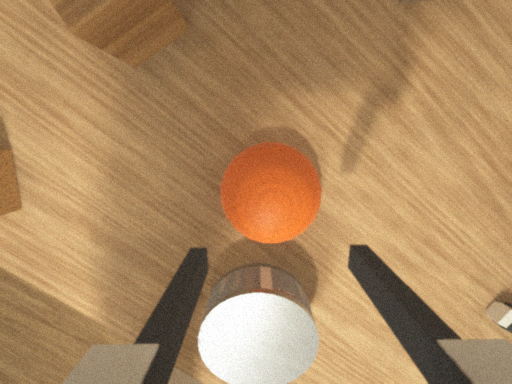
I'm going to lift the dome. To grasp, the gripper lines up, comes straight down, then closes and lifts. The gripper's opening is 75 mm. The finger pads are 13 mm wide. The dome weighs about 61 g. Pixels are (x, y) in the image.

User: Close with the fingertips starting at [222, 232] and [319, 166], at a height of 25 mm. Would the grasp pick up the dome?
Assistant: No
